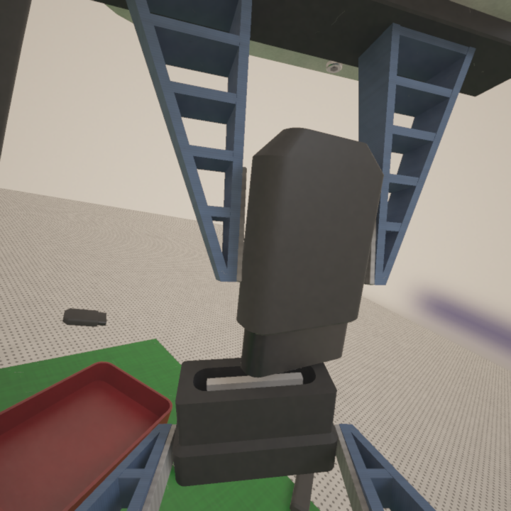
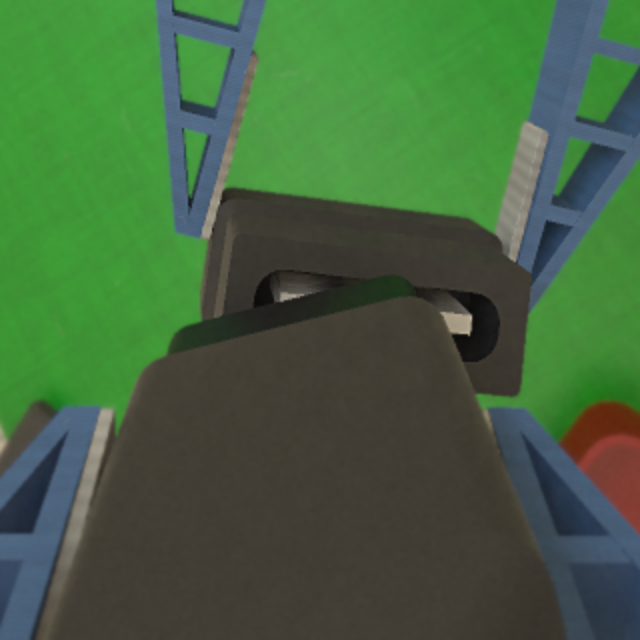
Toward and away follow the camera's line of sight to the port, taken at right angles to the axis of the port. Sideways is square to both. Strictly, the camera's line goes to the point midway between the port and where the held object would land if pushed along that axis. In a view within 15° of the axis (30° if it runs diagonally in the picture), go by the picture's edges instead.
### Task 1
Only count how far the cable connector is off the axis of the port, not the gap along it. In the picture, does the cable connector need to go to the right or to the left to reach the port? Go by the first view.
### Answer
It needs to go to the left.

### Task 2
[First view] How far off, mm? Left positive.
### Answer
-9.3 mm

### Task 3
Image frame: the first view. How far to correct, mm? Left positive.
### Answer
9.3 mm

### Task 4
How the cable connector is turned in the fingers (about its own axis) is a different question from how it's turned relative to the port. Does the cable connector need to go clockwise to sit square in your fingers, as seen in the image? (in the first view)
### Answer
Yes

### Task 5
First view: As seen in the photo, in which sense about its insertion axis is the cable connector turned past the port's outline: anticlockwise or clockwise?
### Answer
anticlockwise

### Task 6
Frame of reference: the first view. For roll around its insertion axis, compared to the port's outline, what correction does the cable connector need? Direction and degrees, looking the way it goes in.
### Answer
Clockwise 22.7°

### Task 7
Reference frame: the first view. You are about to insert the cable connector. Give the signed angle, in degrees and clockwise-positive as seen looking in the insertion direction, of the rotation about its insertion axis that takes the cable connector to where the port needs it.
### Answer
+22.7°

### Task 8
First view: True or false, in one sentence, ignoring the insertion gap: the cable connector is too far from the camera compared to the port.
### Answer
True, it is too far from the camera.

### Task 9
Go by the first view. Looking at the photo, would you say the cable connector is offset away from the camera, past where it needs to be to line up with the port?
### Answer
Yes

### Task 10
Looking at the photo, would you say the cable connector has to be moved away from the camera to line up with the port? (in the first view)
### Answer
No

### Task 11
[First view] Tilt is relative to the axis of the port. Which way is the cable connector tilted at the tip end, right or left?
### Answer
Left

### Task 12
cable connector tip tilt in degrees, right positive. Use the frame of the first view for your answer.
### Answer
-4.7

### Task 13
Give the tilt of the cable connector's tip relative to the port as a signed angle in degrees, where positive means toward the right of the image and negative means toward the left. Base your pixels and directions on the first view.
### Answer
-4.7°

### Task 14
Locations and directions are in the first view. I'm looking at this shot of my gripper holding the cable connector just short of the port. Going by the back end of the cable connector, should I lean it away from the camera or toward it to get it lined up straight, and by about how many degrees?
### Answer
Toward the camera, 7.7°
